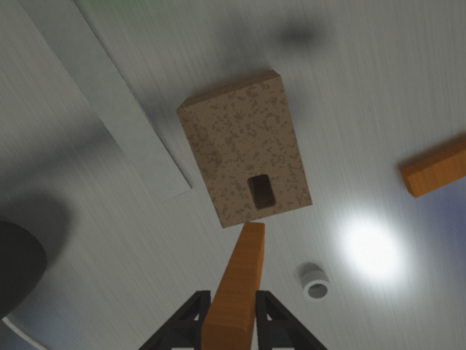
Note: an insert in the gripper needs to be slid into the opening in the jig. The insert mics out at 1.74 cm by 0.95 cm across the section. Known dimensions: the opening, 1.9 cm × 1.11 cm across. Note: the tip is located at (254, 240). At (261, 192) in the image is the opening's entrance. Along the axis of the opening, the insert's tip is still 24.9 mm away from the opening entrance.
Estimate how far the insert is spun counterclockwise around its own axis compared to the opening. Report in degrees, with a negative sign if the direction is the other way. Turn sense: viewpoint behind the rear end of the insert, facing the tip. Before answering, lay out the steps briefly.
Across its tip, its midline runs from (243, 239) to (264, 241)
Matched to the opening, that would run from (244, 243) to (264, 238)
So it's rolled about 18° clockwise
=> -18
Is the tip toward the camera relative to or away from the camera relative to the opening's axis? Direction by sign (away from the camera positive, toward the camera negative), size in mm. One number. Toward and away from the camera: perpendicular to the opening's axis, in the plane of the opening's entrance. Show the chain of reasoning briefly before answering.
Tip at (254, 240), opening at (261, 192)
Gap along the axis ≈ 24.9 mm
Pushed straight in, it lands at (251, 212)
Its miss has a component of 19.3 px away from the camera
Scale that way ≈ 1.69 px/mm
Offset = 19.3 / 1.69 = 11.4 mm
=> 11.4
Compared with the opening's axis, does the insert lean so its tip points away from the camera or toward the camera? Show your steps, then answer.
Tip at (254, 240)
50 mm back along its center line: (239, 298)
If it were straight, that would be at (261, 338)
The difference has a component of 34.8 px toward the camera
At about 2.44 px/mm, that's 34.8 / 2.44 = 14.3 mm
Its rear end leans asin(14.3 / 50) = 17° that way, so its tip points away from the camera
=> away
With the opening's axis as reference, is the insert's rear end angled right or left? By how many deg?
left, 6 deg
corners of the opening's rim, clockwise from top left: (245, 179), (267, 173), (276, 204), (256, 210)
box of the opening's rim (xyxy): [245, 173, 276, 210]
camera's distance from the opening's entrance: 15.8 cm
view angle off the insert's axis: 20 deg
